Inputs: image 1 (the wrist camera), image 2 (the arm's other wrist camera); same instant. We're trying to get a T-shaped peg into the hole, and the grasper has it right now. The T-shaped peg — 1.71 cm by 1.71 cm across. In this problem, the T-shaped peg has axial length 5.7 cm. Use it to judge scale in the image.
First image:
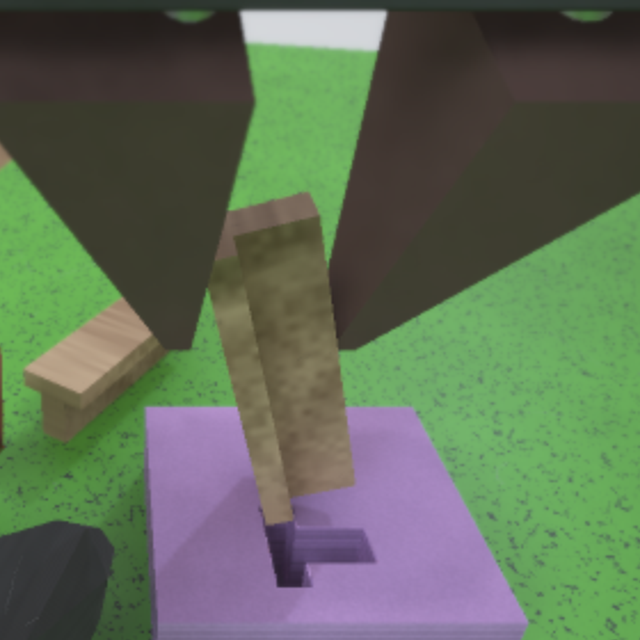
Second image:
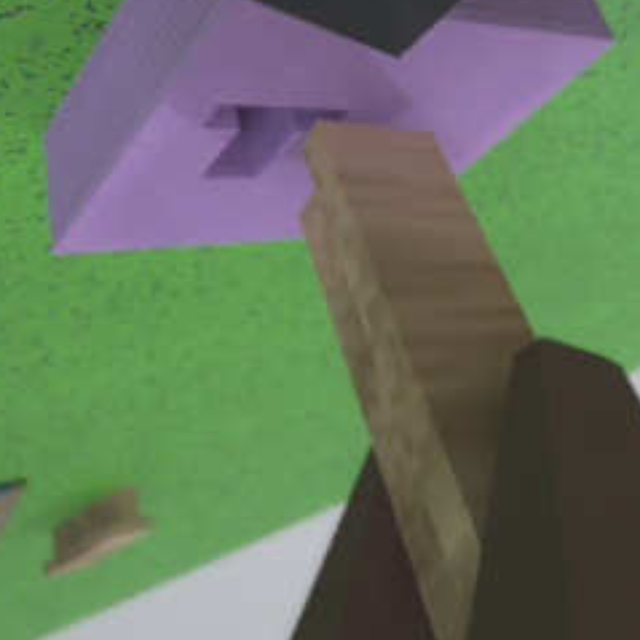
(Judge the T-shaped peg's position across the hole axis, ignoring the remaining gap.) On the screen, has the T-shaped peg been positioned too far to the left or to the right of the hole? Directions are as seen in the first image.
It has been positioned too far to the left.
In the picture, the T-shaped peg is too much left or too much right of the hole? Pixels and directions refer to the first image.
Too much left
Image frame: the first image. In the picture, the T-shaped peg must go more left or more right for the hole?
More right
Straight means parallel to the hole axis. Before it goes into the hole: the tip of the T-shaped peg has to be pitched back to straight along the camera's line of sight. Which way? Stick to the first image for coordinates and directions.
Toward the lens
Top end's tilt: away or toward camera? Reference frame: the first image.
toward
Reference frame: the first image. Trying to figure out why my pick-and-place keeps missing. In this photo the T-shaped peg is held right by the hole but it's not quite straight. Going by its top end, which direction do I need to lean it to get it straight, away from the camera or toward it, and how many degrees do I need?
Away from the camera, 10°
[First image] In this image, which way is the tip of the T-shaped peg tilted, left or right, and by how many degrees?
Right, 13 degrees
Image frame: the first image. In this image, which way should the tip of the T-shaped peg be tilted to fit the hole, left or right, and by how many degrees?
Left, 13 degrees
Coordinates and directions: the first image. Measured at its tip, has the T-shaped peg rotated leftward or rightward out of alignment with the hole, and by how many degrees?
Rightward, 13°
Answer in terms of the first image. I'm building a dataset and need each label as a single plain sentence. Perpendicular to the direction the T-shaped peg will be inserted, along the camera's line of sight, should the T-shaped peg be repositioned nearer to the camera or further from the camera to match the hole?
It should be repositioned nearer to the camera.
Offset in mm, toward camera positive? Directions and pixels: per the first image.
-11 mm
